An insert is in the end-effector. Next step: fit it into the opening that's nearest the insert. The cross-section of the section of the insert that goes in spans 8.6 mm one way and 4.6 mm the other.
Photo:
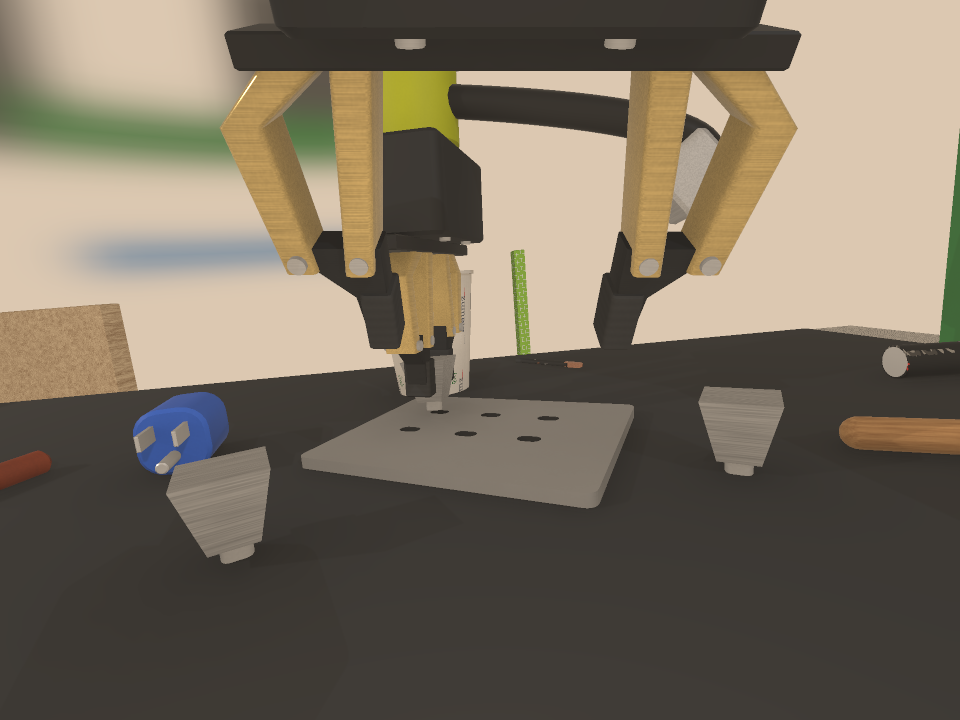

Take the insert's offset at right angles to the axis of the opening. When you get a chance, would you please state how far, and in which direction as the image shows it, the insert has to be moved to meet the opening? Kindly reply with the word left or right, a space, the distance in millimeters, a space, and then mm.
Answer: right 2 mm

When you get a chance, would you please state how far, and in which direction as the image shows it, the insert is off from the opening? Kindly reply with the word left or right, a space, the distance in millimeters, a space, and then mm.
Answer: left 2 mm
